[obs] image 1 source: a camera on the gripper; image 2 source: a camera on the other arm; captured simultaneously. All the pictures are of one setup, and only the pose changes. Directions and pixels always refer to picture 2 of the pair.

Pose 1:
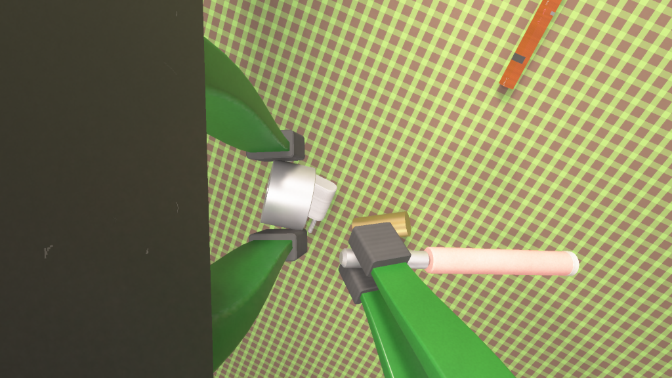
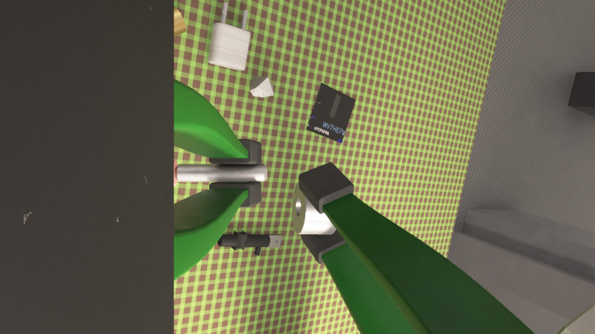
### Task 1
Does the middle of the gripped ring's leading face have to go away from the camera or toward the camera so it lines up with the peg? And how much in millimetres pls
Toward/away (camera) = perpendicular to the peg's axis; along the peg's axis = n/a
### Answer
Toward, 17 mm
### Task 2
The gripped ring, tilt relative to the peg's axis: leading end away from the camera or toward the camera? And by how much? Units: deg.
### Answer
Toward, 9.3°
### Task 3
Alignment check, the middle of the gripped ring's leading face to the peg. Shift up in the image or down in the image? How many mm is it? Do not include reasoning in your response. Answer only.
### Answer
Up, 16 mm

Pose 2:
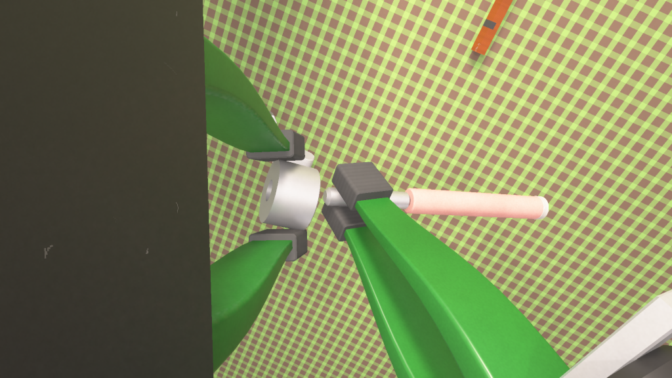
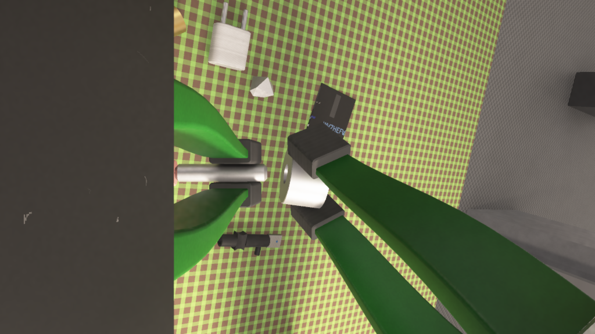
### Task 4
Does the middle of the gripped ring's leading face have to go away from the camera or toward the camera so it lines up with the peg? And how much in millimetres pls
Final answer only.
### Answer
Away, 3 mm
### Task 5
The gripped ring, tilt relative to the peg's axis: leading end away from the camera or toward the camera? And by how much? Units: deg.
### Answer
Toward, 5.8°
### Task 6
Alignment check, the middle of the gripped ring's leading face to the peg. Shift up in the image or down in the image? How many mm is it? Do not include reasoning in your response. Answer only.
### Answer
Up, 1 mm
